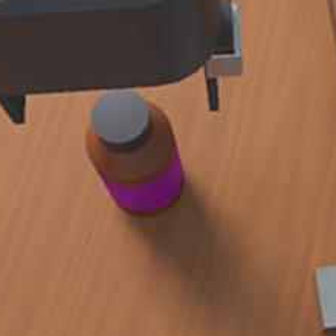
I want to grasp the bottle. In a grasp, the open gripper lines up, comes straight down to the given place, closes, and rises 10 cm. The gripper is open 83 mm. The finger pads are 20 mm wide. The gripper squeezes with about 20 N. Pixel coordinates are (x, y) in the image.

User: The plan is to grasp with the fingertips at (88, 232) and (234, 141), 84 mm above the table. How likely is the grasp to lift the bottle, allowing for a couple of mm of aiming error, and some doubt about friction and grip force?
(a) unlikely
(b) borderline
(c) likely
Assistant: a
